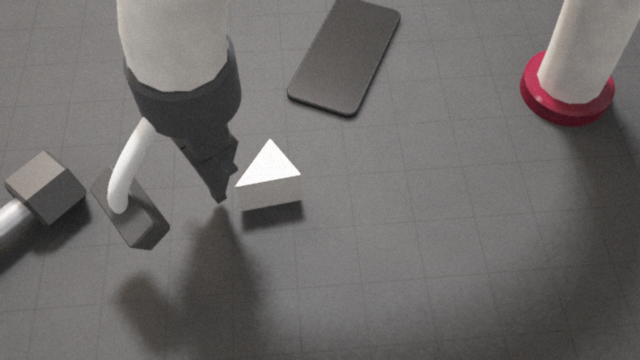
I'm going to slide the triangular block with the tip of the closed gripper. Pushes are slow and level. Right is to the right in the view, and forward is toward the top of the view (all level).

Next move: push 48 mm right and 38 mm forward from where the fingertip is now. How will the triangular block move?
It slides, and turns clockwise by about 15° (seen from above).
